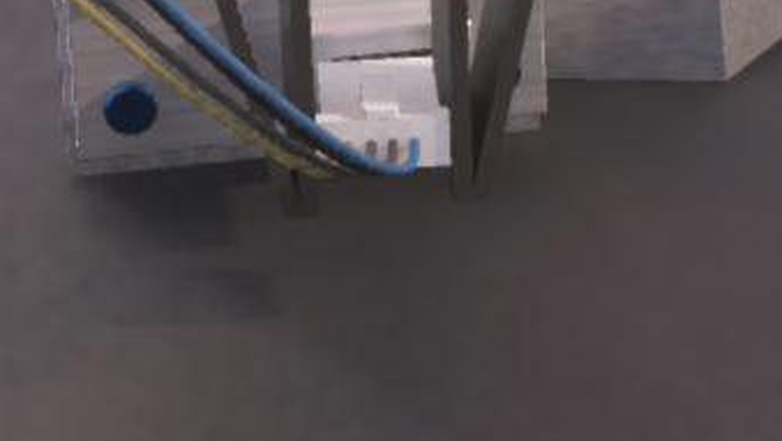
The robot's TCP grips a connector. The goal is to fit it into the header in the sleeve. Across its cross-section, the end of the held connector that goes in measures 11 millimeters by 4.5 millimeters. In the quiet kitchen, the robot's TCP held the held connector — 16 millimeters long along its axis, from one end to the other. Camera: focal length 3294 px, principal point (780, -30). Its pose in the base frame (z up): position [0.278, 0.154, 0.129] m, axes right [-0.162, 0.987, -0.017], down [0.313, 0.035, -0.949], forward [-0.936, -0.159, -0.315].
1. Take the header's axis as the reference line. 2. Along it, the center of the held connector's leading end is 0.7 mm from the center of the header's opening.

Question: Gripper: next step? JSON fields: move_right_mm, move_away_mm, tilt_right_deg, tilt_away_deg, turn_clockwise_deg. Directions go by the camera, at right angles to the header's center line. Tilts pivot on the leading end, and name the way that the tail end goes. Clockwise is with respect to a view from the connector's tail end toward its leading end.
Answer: {"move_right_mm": 1.6, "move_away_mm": 0.4, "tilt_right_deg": 5, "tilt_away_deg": 0, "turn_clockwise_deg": -1}
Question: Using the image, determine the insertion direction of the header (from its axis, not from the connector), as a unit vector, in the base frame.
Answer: [-0.92, -0.40, 0.00]
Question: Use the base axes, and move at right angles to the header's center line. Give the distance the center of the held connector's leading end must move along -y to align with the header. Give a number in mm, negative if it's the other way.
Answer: -1.5
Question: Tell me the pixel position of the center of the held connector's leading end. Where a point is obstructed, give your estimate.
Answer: (375, 80)
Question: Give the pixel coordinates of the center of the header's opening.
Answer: (391, 75)
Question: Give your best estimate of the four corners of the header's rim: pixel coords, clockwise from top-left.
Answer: (331, 57), (448, 46), (450, 93), (334, 105)
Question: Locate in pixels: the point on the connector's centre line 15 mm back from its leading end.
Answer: (381, 139)
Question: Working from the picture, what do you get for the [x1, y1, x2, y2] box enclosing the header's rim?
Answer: [331, 46, 450, 105]
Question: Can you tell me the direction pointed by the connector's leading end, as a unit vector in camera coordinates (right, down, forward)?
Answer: [-0.15, -0.34, 0.93]
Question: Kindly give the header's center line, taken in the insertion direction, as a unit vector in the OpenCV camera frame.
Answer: [-0.24, -0.30, 0.92]
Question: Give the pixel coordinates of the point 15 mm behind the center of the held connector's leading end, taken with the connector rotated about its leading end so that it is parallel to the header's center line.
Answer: (396, 134)
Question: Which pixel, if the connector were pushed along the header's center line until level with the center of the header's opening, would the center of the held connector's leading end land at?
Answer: (374, 78)
